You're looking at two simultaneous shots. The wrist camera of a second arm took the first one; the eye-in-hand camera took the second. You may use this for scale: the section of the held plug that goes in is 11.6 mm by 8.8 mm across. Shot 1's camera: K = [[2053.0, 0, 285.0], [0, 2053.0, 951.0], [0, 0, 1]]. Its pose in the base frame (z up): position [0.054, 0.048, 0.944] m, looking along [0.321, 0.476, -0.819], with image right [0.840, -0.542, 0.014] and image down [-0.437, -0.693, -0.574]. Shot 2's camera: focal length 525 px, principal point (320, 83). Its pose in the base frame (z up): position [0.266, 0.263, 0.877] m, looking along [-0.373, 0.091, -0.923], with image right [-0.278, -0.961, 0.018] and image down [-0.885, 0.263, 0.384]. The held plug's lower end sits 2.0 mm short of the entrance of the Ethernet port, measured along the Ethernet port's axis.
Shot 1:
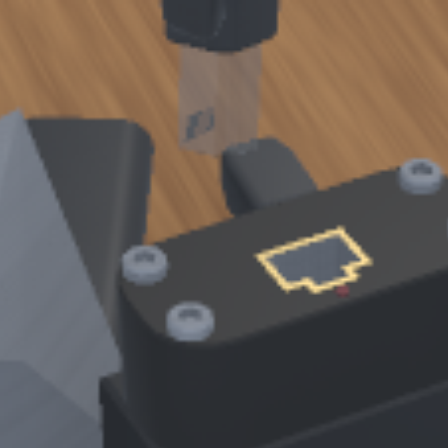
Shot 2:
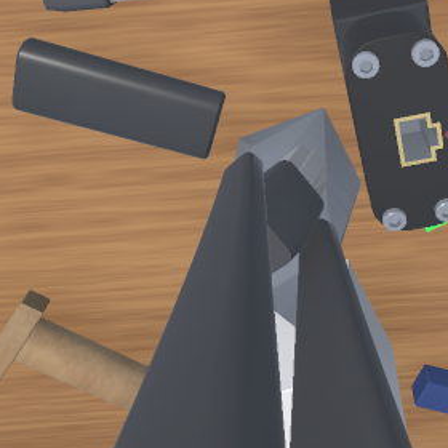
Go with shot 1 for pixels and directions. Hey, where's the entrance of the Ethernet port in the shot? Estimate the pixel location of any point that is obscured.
(313, 259)
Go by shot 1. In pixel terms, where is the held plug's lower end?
(217, 143)
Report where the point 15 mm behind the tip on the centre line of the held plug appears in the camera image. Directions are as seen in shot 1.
(221, 38)
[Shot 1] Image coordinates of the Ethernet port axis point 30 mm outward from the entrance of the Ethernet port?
(319, 66)
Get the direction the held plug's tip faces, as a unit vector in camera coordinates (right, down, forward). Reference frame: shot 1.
[-0.06, 0.78, 0.62]
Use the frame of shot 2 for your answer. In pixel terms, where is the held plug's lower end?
(306, 167)
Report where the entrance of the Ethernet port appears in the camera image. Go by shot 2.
(415, 140)
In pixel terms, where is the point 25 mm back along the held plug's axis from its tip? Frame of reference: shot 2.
(274, 215)
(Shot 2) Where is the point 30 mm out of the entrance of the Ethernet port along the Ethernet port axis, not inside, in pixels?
(442, 211)
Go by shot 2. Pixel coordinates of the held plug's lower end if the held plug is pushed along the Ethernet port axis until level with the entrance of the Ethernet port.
(306, 163)
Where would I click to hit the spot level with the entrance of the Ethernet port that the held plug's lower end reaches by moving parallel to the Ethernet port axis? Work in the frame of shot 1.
(217, 155)
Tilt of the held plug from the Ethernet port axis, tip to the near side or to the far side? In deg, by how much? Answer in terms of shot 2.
far side, 10°
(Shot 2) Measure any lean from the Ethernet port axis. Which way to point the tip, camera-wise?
Toward the camera.
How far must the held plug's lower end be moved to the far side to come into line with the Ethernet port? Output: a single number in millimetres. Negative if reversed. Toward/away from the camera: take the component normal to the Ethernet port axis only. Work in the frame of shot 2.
-1.4
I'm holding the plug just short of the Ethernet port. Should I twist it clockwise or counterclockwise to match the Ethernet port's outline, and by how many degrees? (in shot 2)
Clockwise, 30 degrees.
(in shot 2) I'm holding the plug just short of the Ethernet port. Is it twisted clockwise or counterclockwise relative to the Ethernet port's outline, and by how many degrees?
Counterclockwise, 30 degrees.
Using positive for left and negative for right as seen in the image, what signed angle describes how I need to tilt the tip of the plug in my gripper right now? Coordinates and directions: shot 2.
14°
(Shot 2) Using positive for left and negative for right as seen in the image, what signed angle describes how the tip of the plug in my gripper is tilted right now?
-14°
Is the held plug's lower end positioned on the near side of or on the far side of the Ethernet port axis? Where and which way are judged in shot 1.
far side
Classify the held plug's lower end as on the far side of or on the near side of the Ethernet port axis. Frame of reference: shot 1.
far side
